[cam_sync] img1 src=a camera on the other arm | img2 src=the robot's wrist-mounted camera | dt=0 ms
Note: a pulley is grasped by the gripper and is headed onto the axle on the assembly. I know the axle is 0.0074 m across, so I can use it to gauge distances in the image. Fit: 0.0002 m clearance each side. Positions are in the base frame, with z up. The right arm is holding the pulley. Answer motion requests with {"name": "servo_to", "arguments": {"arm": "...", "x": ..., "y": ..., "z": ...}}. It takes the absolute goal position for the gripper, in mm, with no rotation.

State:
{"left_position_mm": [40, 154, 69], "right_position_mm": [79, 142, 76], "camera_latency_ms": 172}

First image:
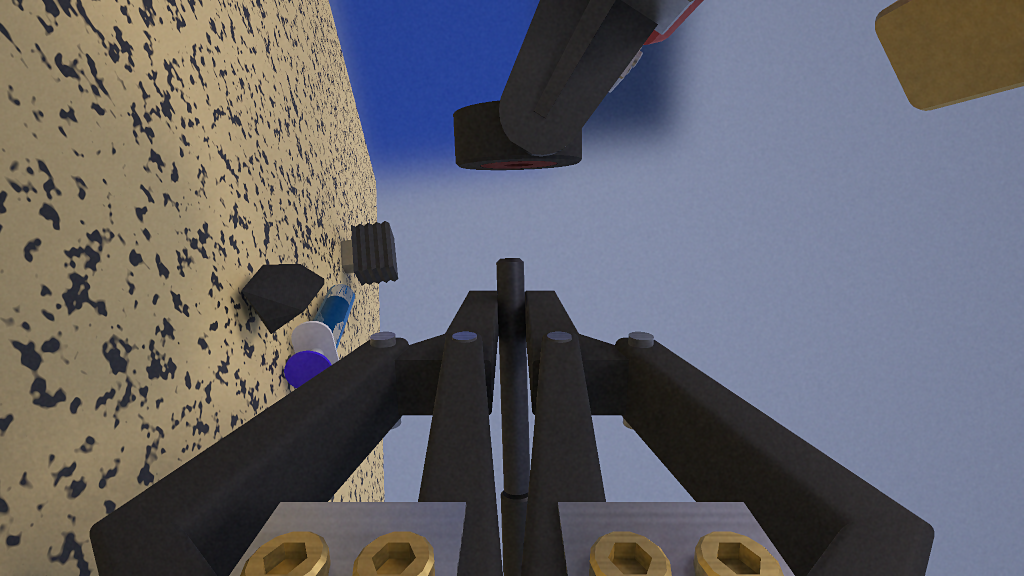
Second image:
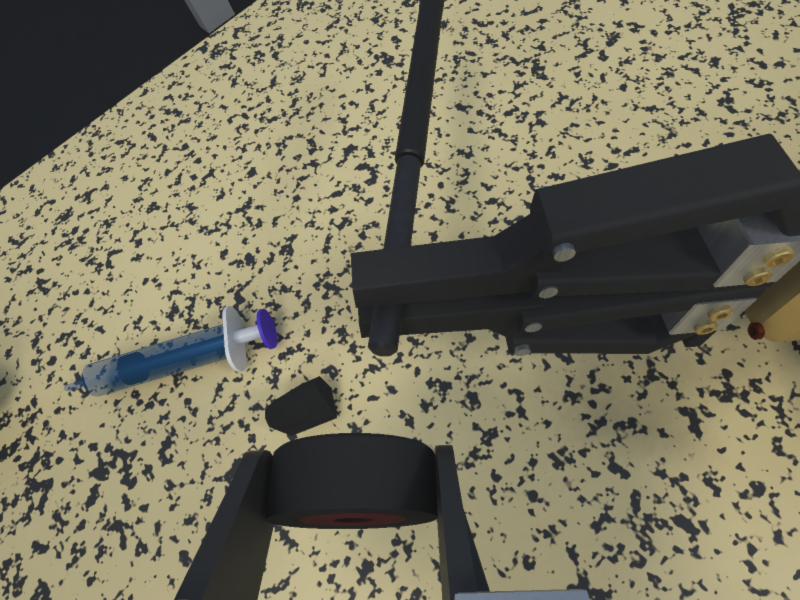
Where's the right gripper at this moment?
[79, 142, 76]

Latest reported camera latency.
172 ms
